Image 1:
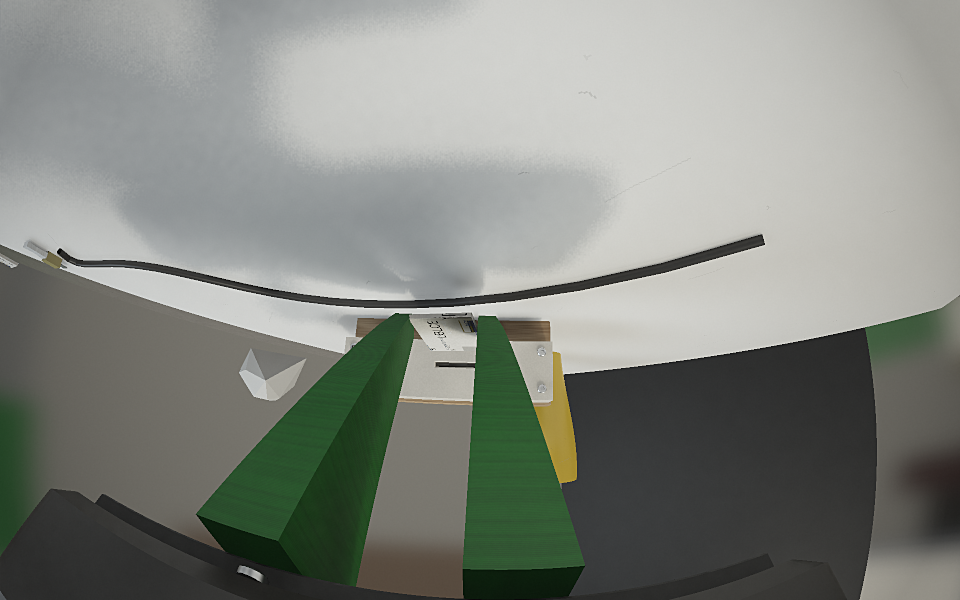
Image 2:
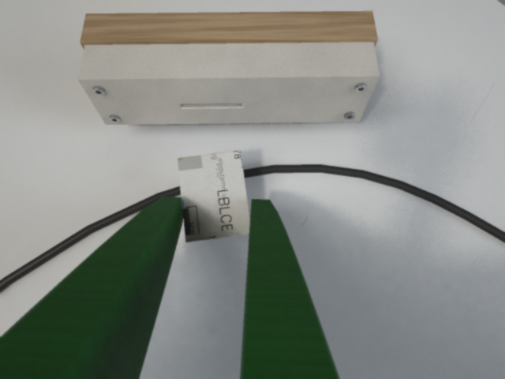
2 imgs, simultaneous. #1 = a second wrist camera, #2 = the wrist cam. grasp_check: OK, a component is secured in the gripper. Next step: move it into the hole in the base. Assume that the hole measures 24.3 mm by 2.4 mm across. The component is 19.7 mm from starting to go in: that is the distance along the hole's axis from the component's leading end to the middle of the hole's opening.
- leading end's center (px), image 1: (457, 348)
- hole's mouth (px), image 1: (459, 364)
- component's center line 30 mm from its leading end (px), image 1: (440, 318)
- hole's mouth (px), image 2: (211, 106)
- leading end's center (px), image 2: (209, 154)
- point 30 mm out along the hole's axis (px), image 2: (209, 175)
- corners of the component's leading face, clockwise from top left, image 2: (177, 157), (240, 150), (240, 151), (178, 159)
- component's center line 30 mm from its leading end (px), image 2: (218, 232)
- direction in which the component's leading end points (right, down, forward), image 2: [-0.14, -0.96, 0.23]
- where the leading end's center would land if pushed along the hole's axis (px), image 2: (210, 111)
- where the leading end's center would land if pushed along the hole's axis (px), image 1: (461, 357)

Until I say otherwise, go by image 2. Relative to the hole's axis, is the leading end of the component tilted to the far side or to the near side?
near side

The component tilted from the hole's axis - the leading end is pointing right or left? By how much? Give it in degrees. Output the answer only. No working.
left, 8°

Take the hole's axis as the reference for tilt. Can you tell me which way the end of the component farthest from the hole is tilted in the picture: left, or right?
Right

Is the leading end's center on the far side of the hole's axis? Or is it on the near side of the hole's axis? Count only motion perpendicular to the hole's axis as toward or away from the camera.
far side

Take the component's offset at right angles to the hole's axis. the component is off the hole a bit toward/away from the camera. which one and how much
away, 3.9 mm

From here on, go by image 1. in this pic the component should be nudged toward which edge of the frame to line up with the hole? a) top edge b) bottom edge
b

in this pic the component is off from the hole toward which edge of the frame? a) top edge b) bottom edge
a

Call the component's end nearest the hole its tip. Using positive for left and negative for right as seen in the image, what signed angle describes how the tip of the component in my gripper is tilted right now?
-7°

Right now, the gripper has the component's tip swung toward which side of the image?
Right
